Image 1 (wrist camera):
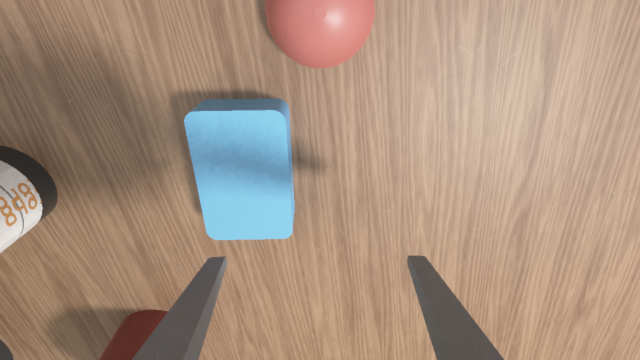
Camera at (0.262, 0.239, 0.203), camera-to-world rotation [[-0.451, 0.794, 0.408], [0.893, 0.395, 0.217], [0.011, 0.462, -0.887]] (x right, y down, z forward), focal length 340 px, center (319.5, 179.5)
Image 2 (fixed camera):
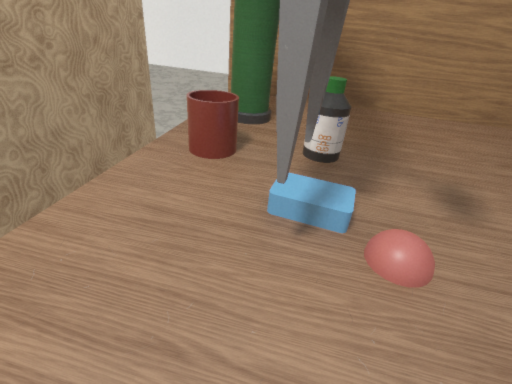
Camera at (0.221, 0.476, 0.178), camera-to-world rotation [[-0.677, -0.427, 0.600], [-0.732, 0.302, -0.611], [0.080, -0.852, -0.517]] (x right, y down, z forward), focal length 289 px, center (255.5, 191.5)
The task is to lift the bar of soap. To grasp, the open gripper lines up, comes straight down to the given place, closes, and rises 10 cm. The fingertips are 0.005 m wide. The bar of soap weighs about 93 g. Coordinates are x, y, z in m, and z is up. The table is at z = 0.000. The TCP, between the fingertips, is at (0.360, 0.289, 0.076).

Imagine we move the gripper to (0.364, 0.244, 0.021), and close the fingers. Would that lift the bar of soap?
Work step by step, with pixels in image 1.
Open fingertips: (175, 177) and (320, 177)
Their height above the table: 0.021 m
Way in: clear.
The fingers overlap it by 0.004 m from their tips.
Width at the pads: 0.054 m
Once gripped, the pads press on it head-on.
Weight: about 93 g
Center of mass: (246, 172), 0.000 m horizontally from the middle of where it's gripped
The pads can hold that.
Answer: Yes.

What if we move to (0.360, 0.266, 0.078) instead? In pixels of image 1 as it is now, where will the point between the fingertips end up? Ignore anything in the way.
(272, 245)

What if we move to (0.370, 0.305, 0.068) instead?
(336, 272)

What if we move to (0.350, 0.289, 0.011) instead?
(323, 179)

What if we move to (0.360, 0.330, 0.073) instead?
(389, 282)

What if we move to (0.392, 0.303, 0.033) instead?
(314, 258)

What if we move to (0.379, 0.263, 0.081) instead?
(250, 276)

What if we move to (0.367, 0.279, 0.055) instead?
(294, 237)

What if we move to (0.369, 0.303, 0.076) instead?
(334, 282)
